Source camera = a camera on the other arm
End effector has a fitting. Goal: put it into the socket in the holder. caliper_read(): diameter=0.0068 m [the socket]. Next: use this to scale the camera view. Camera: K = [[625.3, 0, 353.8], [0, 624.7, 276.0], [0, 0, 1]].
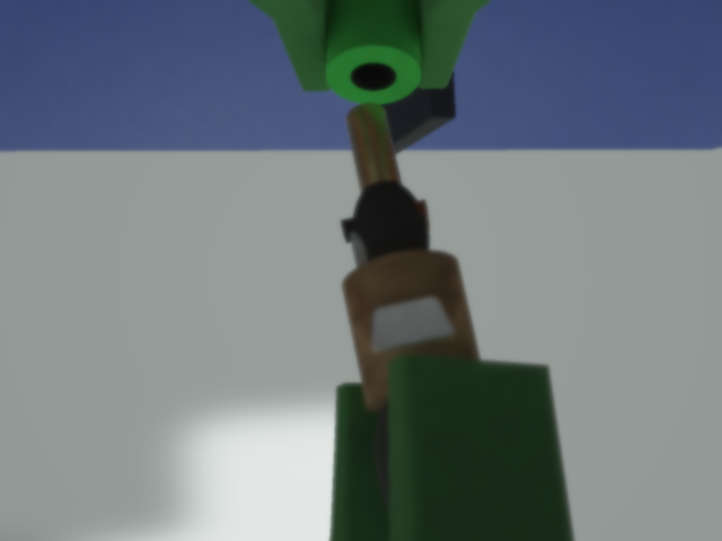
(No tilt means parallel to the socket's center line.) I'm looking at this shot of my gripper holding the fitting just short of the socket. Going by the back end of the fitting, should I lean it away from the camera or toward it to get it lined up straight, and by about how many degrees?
Away from the camera, 4°
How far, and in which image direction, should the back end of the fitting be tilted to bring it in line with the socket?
10° to the left
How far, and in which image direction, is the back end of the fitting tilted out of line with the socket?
10° to the right
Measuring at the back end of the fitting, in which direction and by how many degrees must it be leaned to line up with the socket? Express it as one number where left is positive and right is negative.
+10°
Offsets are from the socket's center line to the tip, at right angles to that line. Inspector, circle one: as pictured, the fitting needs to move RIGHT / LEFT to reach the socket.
Right
